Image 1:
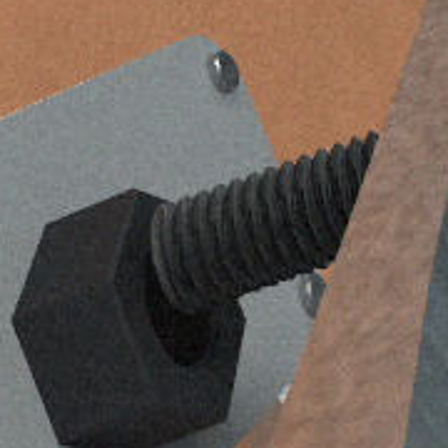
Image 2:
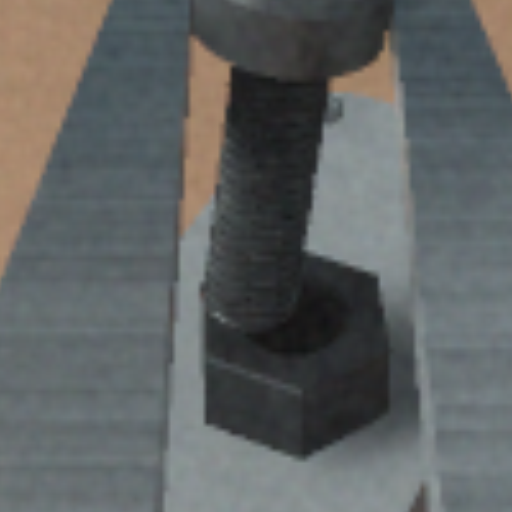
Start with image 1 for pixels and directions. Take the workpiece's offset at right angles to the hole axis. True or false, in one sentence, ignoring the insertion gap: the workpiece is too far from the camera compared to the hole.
False, it is not too far from the camera.

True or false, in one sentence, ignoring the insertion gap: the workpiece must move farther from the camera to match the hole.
True, it must move farther from the camera.

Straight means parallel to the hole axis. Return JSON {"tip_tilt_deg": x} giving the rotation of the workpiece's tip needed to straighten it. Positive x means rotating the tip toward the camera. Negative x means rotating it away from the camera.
{"tip_tilt_deg": -8}

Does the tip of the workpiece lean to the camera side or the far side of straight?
It leans to the camera side, by 8°.

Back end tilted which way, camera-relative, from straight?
Away from the camera.

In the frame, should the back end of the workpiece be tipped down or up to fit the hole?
up

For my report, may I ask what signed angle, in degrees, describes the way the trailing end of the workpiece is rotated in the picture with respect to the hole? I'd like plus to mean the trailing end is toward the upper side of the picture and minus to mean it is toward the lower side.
-3°

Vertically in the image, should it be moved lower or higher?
Lower

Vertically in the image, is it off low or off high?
High

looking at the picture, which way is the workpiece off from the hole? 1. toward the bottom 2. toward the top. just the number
2
